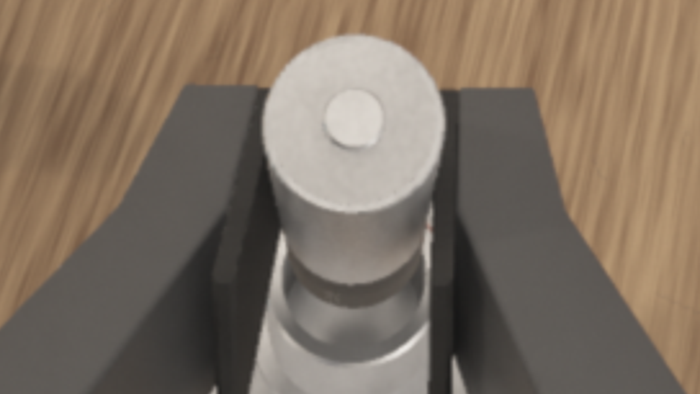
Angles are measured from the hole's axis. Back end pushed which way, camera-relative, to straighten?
Away from the camera.
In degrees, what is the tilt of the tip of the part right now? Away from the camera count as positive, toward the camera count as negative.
+7°
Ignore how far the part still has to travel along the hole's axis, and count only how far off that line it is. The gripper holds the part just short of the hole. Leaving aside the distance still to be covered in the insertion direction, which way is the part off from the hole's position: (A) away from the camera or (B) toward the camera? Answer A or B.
A
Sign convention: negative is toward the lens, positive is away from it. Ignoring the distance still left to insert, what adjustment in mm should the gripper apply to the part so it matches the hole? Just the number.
-1.8
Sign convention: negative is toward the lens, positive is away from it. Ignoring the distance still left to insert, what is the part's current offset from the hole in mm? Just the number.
1.8
